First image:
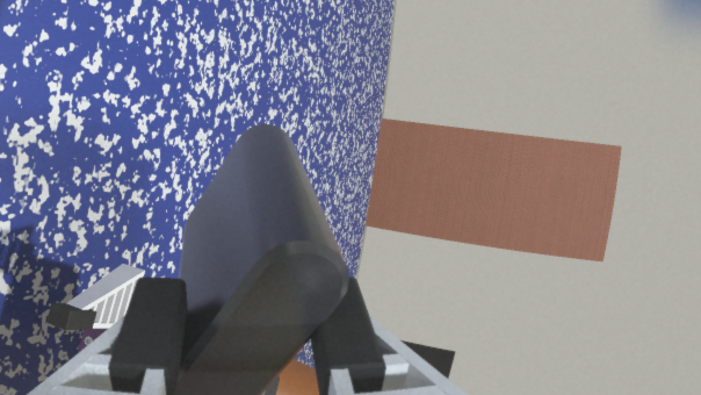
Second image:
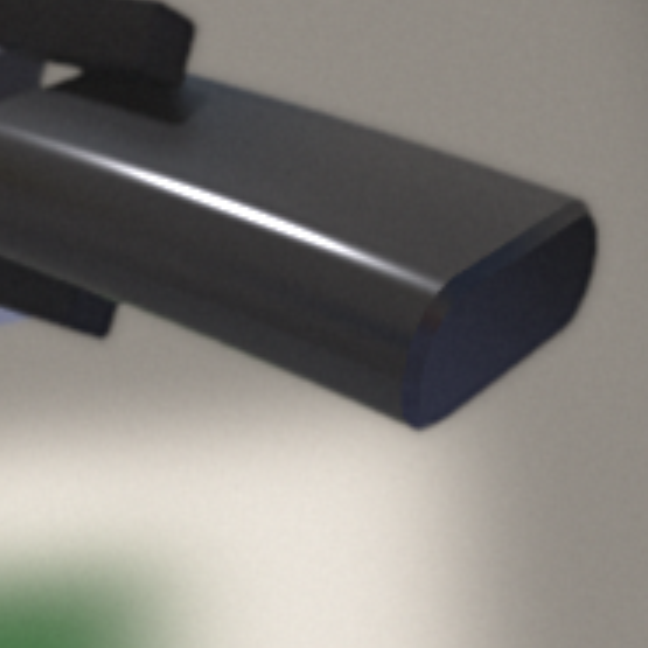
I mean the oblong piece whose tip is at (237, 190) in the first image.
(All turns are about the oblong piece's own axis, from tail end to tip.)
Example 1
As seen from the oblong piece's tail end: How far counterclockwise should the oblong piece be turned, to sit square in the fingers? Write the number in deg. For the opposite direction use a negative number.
32
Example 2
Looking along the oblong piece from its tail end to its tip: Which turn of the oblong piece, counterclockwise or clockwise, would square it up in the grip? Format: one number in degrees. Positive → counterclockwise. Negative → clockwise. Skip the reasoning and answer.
32
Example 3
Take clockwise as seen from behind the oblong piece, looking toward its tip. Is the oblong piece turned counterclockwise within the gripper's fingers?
No
